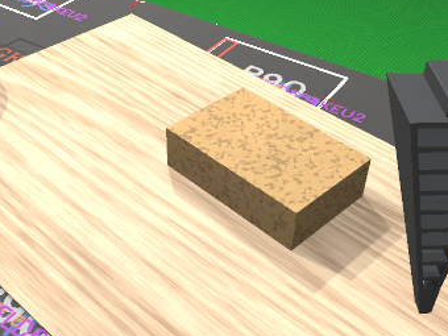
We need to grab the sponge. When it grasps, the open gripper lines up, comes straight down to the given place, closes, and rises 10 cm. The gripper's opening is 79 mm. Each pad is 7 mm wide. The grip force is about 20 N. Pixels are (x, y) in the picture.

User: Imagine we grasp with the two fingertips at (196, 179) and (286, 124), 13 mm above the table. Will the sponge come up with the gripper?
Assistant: Yes.
